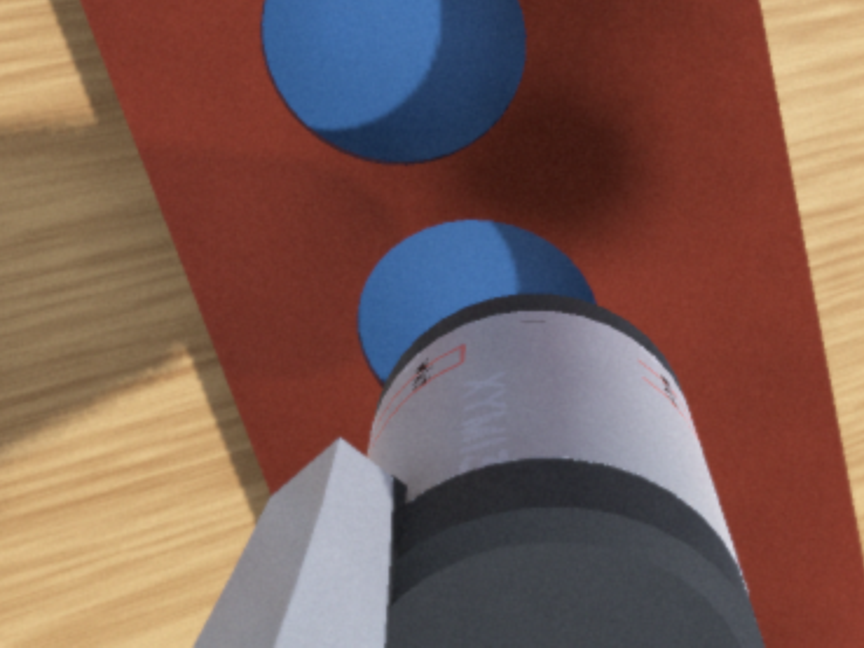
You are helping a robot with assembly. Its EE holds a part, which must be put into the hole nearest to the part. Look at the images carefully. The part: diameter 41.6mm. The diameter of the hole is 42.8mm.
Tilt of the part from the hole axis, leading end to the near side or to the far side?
far side

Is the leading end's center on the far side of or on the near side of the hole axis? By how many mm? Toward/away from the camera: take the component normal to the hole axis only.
near side, 12.4 mm

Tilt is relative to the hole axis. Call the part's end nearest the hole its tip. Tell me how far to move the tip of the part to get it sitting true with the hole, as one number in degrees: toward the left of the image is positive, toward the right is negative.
-4°

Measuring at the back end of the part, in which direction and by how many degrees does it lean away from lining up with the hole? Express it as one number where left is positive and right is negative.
-4°
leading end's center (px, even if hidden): (531, 429)
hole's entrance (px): (478, 330)
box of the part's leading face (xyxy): [391, 301, 670, 550]
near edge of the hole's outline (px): (490, 221)
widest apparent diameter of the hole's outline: 244 px
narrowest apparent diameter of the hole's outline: 211 px
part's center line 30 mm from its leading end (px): (540, 590)
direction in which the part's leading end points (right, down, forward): [-0.03, -0.24, 0.97]
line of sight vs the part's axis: 33°
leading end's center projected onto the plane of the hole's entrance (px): (541, 275)
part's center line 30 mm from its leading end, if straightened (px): (519, 608)
